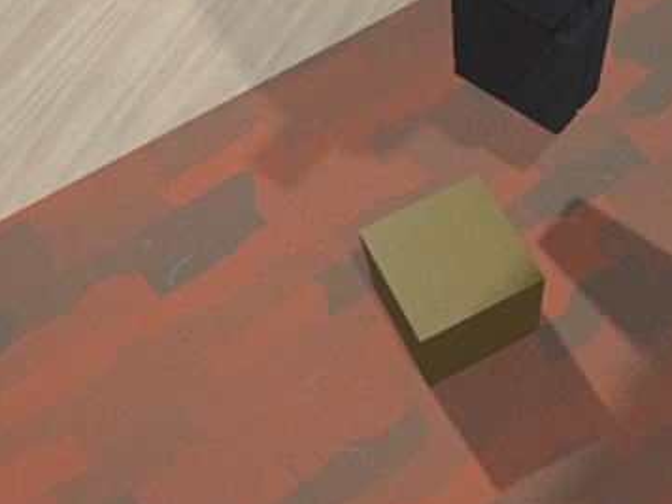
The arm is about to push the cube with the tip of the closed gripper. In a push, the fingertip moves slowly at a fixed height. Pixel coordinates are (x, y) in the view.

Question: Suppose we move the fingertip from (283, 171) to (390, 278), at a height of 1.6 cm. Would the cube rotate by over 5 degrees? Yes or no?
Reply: Yes
